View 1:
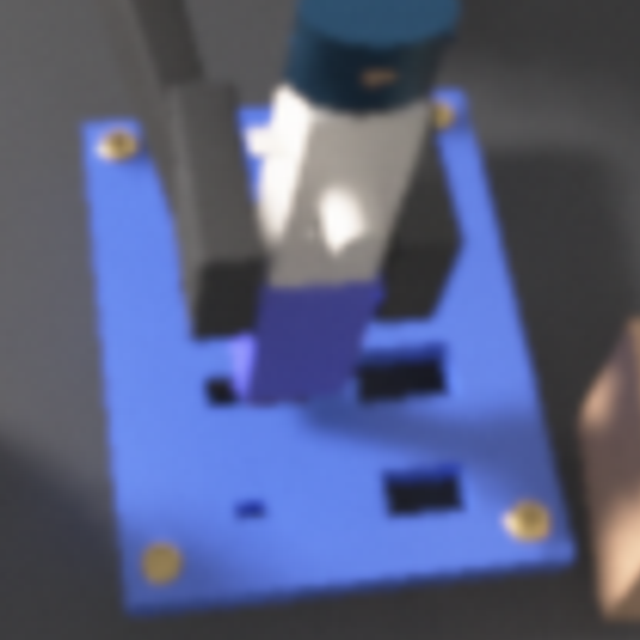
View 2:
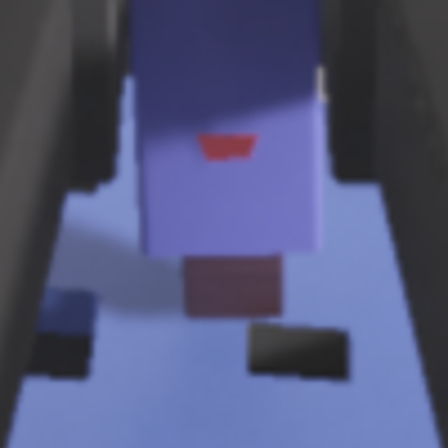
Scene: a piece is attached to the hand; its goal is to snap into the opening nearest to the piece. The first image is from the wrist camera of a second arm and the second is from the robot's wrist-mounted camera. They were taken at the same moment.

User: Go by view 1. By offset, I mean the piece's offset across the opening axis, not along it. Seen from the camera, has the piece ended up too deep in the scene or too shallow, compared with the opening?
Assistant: Too shallow

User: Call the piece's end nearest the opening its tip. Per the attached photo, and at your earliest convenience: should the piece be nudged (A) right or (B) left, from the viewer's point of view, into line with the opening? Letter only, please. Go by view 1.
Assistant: B

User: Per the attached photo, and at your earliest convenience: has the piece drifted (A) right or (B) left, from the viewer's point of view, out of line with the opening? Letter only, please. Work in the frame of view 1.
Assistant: A

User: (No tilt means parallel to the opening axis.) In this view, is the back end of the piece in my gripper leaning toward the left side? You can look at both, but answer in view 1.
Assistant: No

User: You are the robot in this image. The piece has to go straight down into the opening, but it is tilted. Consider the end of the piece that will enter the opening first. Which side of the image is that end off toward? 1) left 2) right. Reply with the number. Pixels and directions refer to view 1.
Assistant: 1
